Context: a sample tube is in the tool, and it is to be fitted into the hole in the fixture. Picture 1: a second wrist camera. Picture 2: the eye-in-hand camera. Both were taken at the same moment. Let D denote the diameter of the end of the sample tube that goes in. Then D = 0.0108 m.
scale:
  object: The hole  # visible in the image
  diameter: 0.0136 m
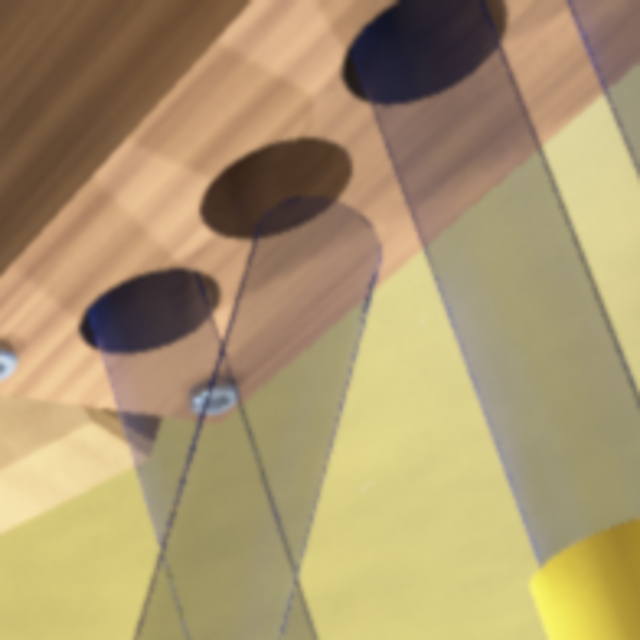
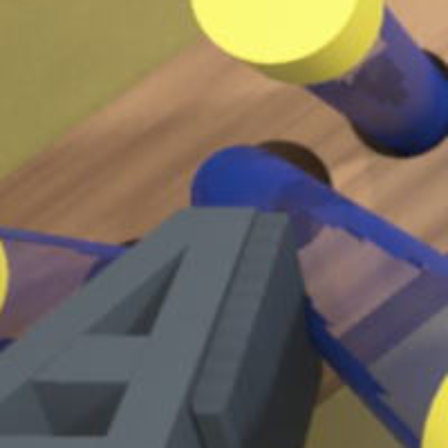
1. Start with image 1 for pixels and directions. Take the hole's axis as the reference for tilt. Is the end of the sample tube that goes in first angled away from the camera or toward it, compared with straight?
away

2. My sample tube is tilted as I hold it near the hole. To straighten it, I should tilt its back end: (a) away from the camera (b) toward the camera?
a

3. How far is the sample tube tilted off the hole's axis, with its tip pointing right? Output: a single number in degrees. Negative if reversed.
27

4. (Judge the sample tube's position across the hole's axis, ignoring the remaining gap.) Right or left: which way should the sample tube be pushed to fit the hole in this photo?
It should be pushed to the left.

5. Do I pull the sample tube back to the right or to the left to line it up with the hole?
left
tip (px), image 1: (321, 237)
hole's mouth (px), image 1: (276, 190)
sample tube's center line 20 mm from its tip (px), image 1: (266, 430)
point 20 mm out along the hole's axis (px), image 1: (346, 394)
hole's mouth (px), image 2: (274, 198)
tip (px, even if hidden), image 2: (240, 191)
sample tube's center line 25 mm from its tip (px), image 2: (287, 229)
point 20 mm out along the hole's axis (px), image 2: (218, 178)
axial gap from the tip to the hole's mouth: 5.6 mm
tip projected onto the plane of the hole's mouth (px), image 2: (255, 196)
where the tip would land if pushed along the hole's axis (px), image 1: (302, 181)
